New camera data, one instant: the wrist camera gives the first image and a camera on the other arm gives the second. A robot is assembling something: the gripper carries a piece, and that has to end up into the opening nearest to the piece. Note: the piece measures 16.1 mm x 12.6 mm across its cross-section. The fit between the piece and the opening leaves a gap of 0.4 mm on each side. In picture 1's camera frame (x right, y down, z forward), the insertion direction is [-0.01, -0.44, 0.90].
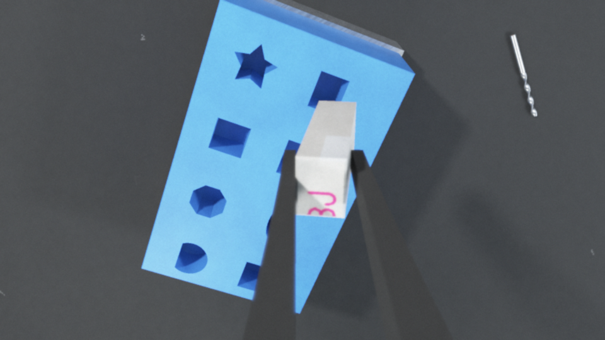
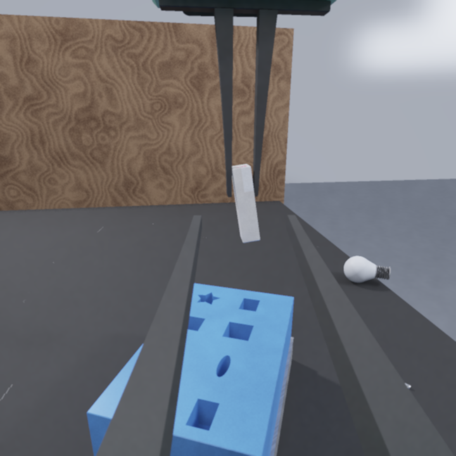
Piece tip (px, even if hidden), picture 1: (337, 123)
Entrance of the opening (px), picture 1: (328, 93)
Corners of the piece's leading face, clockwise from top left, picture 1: (320, 101), (354, 103), (352, 145), (320, 143)
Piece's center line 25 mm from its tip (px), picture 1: (330, 148)
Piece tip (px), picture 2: (250, 238)
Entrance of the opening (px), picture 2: (249, 304)
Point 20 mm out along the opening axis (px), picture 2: (250, 281)
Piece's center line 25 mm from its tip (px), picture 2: (245, 205)
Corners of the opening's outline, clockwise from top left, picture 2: (243, 298), (260, 300), (255, 311), (238, 308)
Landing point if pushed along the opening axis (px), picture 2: (248, 300)
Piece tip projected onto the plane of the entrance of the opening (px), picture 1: (328, 81)
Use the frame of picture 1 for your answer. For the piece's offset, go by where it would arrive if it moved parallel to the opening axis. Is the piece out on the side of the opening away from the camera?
No
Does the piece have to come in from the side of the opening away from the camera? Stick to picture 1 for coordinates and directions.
No
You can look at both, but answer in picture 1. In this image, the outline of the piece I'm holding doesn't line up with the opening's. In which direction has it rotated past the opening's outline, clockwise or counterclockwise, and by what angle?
Counterclockwise, 21°.
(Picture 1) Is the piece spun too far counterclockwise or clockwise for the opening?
Counterclockwise
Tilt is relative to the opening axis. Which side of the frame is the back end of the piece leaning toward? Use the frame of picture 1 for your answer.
Left
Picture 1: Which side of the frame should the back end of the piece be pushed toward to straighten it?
Right
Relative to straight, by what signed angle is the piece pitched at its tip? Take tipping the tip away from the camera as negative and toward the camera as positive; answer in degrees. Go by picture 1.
-5°
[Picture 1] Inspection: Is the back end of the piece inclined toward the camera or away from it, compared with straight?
The back end is inclined 5° toward the camera.
